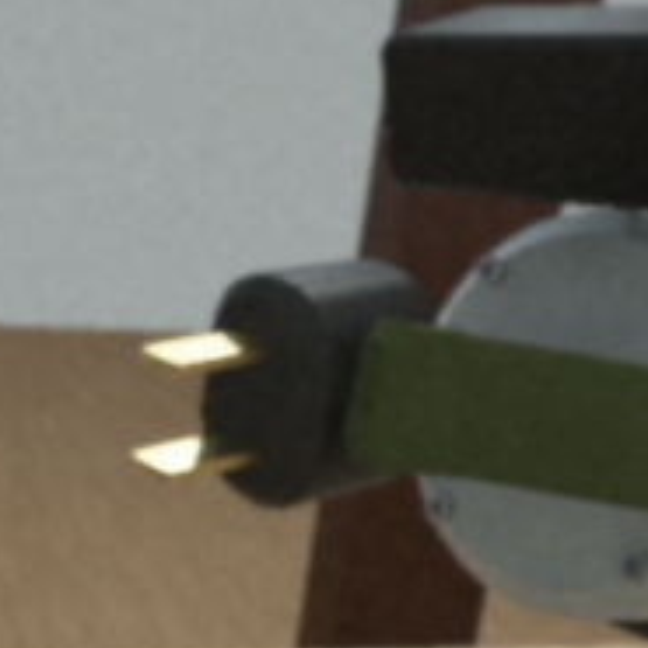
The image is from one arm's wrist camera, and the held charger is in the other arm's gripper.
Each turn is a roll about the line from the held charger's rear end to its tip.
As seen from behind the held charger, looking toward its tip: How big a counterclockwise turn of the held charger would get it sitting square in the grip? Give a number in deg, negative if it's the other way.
-6
